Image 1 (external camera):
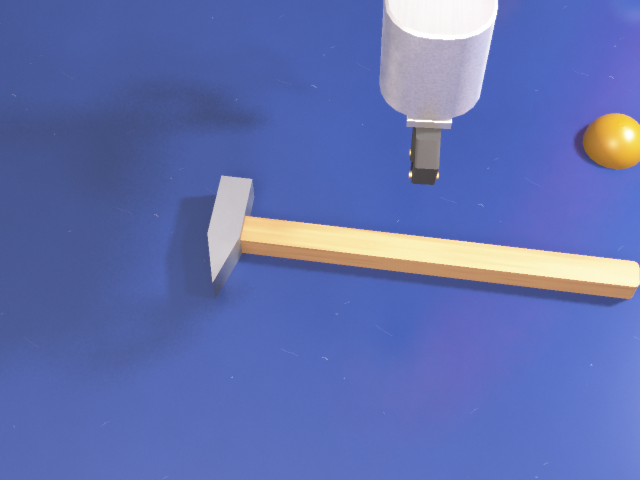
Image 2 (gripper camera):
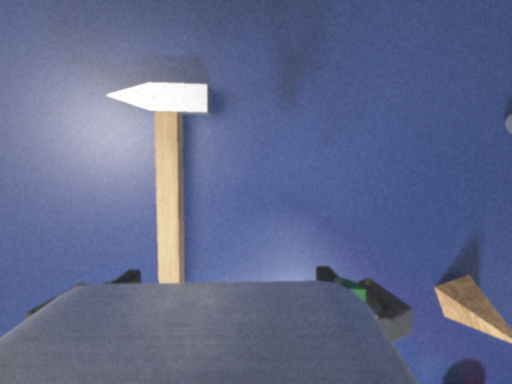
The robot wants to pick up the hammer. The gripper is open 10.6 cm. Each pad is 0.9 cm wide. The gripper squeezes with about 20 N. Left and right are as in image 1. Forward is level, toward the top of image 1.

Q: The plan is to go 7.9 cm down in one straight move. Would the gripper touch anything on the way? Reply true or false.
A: true
